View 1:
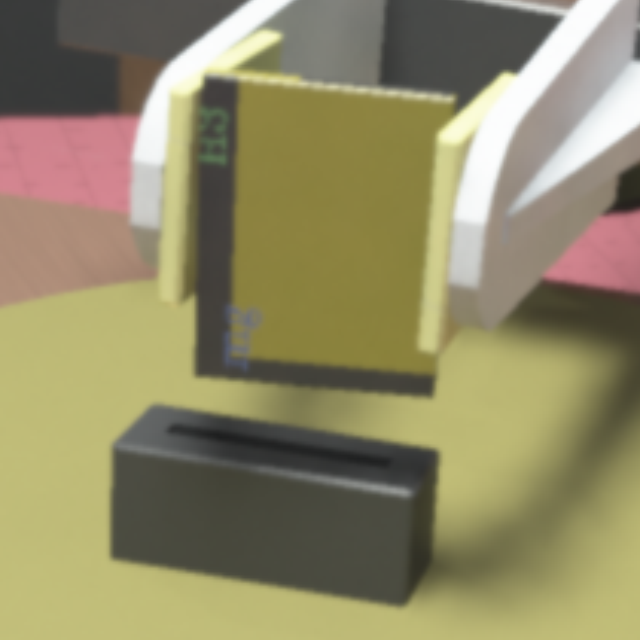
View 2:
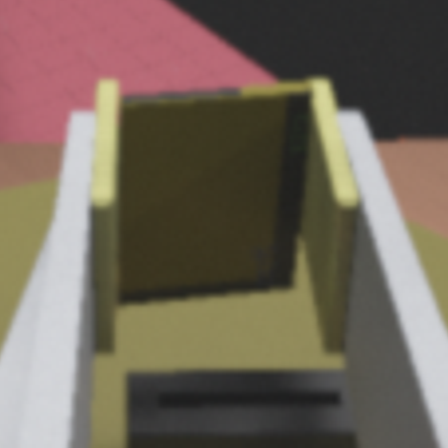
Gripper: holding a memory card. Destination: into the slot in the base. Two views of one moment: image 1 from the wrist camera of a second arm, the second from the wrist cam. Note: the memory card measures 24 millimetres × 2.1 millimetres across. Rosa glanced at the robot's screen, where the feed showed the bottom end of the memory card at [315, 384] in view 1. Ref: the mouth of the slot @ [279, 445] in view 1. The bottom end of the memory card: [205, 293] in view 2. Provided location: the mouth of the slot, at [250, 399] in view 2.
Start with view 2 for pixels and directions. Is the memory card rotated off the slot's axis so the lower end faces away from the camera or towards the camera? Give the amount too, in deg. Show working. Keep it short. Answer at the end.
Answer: Lower end at [205, 293]
30 mm back along its center line: [217, 105]
If it were straight, that would be at [215, 105]
The difference has a component of 0.2 px away from the camera
At about 4.61 px/mm, that's 0.2 / 4.61 = 0.0 mm
Its back end leans asin(0.0 / 30) = 0° that way
Final answer: 0°
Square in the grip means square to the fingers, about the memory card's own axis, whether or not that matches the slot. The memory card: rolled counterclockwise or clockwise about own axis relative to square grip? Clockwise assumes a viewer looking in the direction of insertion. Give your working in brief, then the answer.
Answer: Across its lower end, its midline runs from [116, 302] to [291, 285]
Square in the fingers, that would run from [115, 292] to [294, 295]
So it's rolled about 9° counterclockwise
Final answer: counterclockwise
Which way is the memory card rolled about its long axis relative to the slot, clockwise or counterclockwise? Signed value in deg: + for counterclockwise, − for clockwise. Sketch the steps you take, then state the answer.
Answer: Across its lower end, its midline runs from [116, 302] to [291, 285]
Matched to the slot, that would run from [115, 293] to [294, 294]
So it's rolled about 8° counterclockwise
Final answer: 8
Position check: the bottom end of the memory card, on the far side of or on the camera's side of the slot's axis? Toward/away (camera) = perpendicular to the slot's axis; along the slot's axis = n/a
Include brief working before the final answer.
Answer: View 2: lower end at [205, 293], slot at [250, 399]
View 1: lower end at [315, 384], slot at [279, 445]
Let g be the gap along the axis, d the offset away from view 2's camera, and s the offset to the right in view 2
s ≈ -6.8 mm
In view 2 it looks 12.3 mm out along the axis: 0.68 g + 0.74 d + 0.02 s = 12.3
In view 1 it looks 6.2 mm out along the axis: 0.89 g - 0.41 d + 0.2 s = 6.2
Solving: g = 11.4 mm, d = 6.3 mm
Final answer: far side
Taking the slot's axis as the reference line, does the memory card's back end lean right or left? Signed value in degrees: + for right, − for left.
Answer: 1
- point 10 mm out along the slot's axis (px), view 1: [283, 360]
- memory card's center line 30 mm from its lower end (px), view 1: [328, 102]
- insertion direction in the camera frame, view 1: [-0.13, 0.94, 0.31]
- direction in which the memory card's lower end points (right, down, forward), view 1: [-0.12, 0.94, 0.31]
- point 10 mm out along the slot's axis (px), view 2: [254, 342]
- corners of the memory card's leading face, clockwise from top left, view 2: [115, 296], [289, 280], [294, 291], [117, 308]
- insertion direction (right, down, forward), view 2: [-0.02, 0.90, 0.43]
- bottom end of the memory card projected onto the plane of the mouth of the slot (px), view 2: [201, 357]
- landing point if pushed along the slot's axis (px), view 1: [310, 484]
